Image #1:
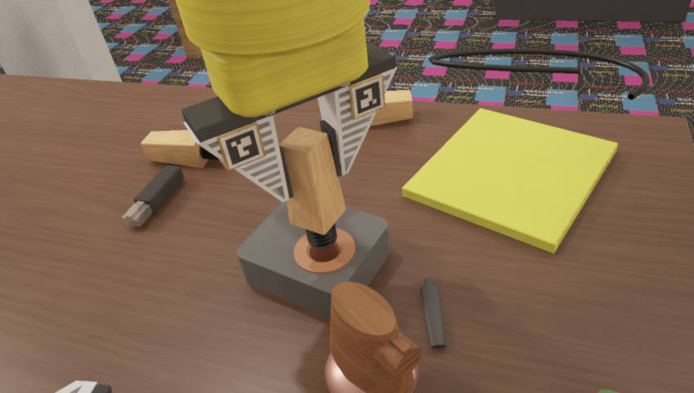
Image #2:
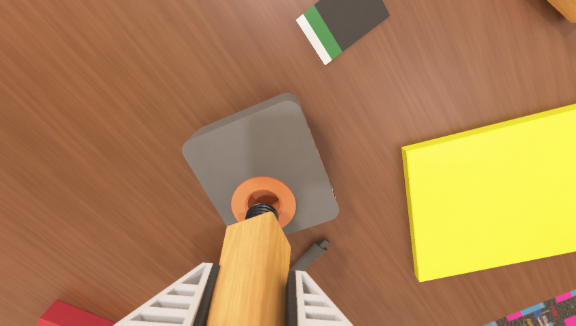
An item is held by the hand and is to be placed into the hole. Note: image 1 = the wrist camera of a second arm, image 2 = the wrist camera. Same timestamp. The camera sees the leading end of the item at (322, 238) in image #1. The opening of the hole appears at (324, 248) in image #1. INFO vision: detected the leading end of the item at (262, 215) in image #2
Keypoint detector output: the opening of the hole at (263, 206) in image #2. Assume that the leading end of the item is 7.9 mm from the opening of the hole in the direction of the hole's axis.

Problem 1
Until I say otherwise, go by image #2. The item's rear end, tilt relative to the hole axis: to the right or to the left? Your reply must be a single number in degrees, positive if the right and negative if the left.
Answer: 0
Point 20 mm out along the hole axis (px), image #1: (318, 221)
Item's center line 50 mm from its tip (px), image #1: (307, 161)
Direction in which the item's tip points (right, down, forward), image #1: [0.11, 0.77, 0.63]
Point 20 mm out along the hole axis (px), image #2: (260, 231)
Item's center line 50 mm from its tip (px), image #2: (249, 309)
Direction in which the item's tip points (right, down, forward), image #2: [-0.01, -0.40, 0.91]
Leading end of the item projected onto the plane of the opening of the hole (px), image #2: (263, 206)
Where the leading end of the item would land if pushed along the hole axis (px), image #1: (324, 249)
